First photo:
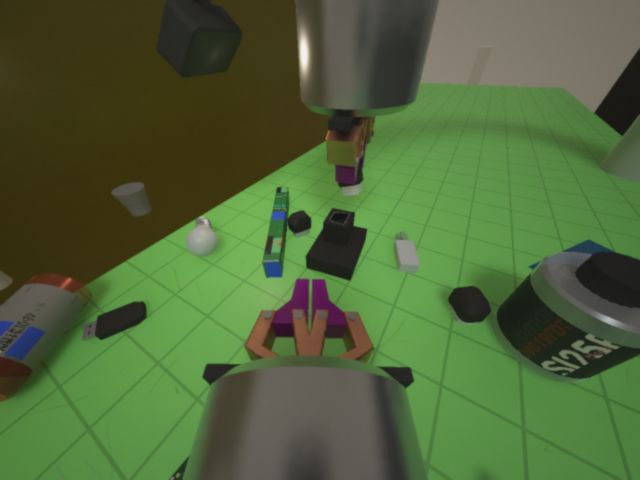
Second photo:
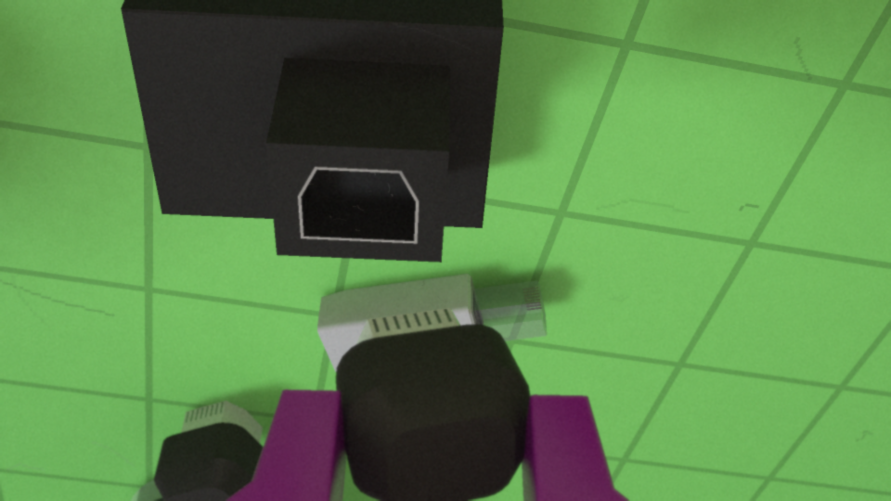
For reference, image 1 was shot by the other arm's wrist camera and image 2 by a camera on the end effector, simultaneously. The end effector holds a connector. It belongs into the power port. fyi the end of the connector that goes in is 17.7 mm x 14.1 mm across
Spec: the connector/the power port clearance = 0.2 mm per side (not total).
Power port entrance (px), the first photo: (339, 217)
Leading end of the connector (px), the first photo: (352, 193)
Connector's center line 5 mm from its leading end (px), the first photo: (351, 187)
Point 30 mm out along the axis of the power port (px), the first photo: (341, 188)
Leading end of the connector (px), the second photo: (410, 352)
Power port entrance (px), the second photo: (358, 206)
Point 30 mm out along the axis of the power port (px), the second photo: (343, 352)
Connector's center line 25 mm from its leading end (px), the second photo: (450, 459)
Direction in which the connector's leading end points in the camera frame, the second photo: [-0.23, -0.46, 0.85]
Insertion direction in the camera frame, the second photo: [0.01, -0.71, 0.71]
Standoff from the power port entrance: 22.5 mm
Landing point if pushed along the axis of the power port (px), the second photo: (415, 246)
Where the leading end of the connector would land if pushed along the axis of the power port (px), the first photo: (350, 214)
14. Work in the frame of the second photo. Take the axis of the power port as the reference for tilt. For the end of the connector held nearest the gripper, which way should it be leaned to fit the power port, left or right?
left
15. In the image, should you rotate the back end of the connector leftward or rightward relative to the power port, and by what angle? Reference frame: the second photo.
Leftward, 13°
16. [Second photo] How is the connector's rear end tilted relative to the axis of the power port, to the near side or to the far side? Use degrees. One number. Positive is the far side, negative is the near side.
-18
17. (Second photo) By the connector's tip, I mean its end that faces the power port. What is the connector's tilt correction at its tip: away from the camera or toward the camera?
The tip needs 18° toward the camera.
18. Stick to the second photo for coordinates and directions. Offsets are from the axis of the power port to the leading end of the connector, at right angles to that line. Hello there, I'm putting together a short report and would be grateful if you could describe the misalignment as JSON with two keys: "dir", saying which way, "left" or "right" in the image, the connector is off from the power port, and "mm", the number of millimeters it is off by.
{"dir": "right", "mm": 9.6}
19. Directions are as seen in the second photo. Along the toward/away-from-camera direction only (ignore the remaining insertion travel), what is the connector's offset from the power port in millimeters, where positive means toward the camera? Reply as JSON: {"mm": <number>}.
{"mm": -8.1}
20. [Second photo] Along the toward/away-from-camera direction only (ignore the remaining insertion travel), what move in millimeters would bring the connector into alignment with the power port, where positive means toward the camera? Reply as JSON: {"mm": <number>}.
{"mm": 8.1}
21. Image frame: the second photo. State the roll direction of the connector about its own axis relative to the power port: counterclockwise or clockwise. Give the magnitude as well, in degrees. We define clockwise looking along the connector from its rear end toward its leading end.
Counterclockwise, 2 deg
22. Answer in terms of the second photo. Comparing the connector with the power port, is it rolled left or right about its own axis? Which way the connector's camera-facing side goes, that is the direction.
Left
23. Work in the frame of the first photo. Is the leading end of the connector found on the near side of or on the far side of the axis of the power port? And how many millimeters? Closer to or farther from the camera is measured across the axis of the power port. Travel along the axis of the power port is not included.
Far side, 6.9 mm
